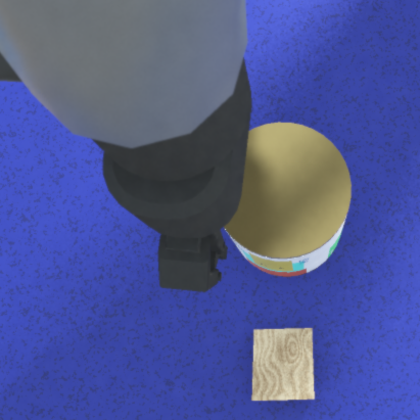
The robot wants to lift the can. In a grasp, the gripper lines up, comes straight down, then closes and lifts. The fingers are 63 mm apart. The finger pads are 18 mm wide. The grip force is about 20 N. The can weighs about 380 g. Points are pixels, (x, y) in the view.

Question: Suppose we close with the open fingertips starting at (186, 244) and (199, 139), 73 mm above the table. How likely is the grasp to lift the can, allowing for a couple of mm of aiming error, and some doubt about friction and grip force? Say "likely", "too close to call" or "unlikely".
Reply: unlikely
